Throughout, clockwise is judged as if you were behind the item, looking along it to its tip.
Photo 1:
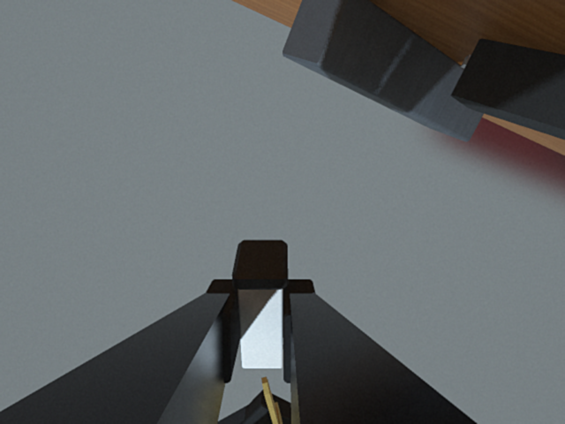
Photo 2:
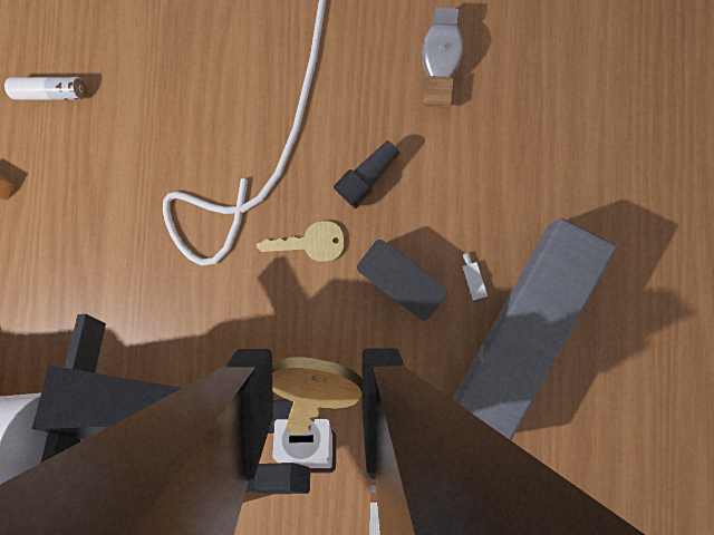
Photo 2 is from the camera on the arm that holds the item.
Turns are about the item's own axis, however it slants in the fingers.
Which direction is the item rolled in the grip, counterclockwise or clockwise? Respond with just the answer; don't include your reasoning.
clockwise
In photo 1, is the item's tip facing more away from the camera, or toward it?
toward
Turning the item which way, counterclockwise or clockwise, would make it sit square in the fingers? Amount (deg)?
counterclockwise, 8.6°
